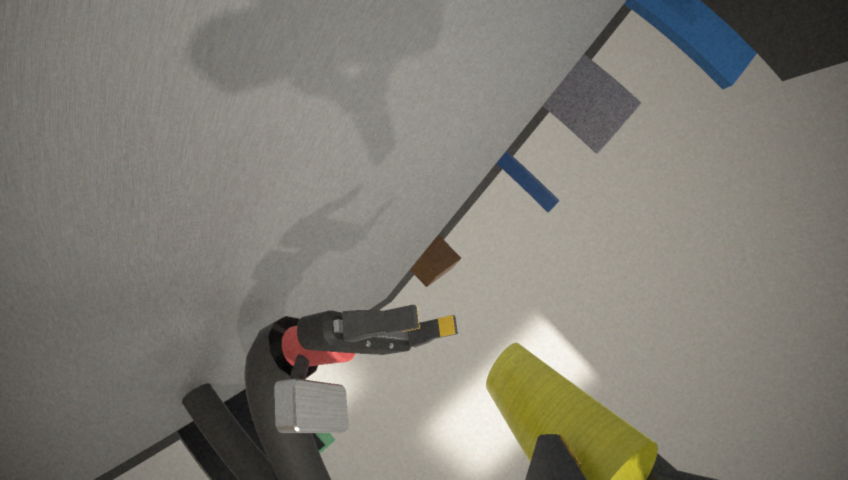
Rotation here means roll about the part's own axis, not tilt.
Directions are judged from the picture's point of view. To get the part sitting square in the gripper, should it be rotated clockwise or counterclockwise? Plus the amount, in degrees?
counterclockwise, 25 degrees
